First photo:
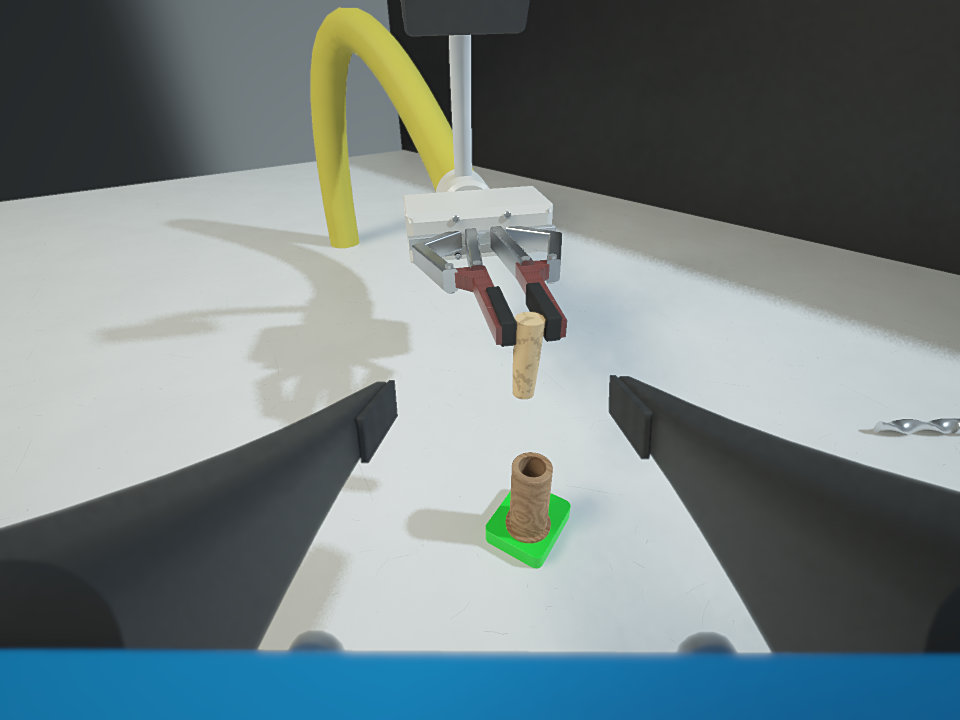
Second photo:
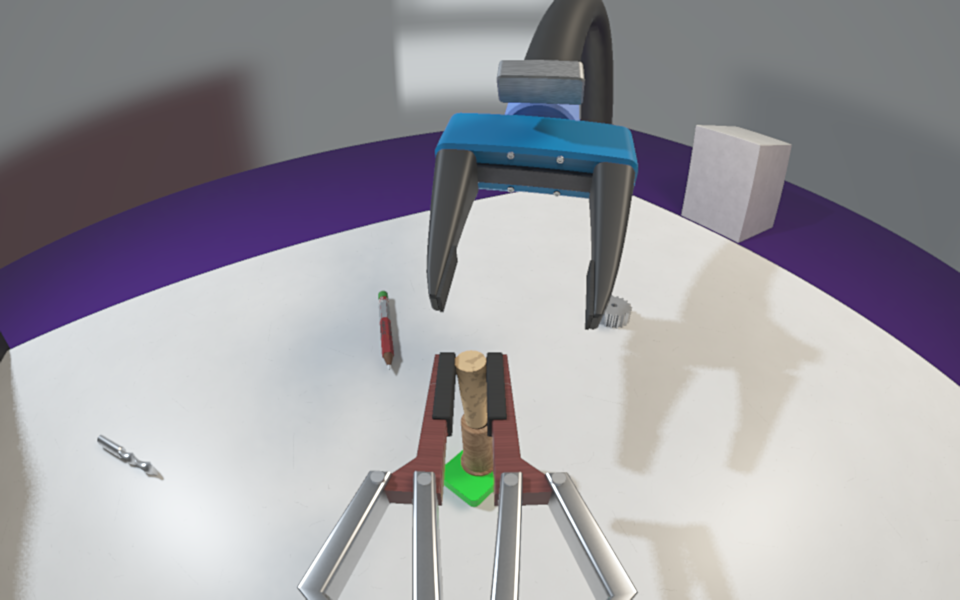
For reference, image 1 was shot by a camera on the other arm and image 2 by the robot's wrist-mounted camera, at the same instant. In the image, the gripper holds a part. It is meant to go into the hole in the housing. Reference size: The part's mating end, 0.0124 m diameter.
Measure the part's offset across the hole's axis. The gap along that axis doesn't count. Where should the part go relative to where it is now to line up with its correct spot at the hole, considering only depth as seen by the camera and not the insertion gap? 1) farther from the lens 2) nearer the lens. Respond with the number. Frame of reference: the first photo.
2

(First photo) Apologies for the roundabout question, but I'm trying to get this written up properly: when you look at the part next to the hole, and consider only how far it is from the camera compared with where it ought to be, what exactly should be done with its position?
Move it closer to the camera
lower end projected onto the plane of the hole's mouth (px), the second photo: (477, 451)
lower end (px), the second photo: (476, 420)

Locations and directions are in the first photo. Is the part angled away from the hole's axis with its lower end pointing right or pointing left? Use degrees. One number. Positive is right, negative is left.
-1.8
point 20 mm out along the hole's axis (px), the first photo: (534, 435)

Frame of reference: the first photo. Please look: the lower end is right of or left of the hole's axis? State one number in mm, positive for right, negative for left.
-6.5

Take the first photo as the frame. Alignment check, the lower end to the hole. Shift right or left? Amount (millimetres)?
right, 6.5 mm

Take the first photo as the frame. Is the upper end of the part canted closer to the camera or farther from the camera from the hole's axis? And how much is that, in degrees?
farther, 1.4°
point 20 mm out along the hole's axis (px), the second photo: (476, 397)
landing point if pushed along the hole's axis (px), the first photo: (520, 434)
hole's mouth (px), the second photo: (477, 420)
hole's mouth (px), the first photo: (532, 466)
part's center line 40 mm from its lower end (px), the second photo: (470, 360)
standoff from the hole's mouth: 27.2 mm
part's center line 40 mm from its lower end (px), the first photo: (530, 318)
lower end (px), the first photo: (523, 393)
